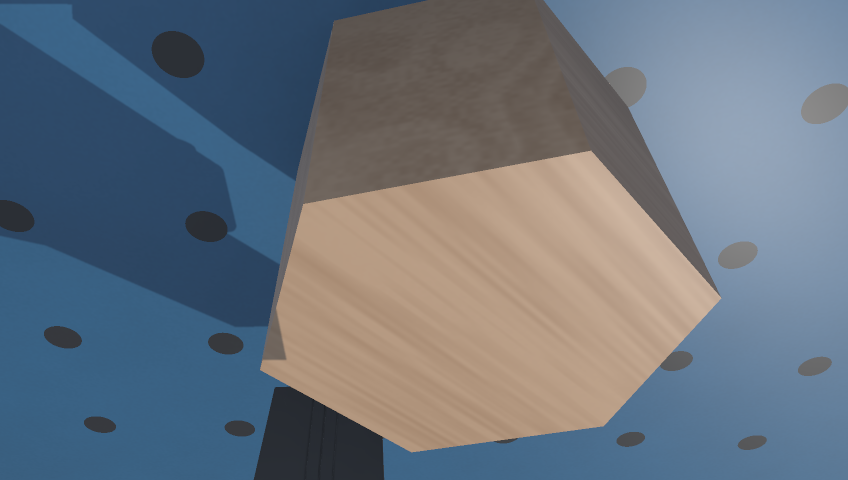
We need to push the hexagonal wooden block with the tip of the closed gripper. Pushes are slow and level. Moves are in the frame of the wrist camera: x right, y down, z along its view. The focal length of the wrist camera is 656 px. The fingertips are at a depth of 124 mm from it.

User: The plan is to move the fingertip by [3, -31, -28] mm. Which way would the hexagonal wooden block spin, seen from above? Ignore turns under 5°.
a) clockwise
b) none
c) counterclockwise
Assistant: a

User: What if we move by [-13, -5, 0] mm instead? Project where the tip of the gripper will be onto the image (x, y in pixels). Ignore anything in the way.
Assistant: [259, 375]
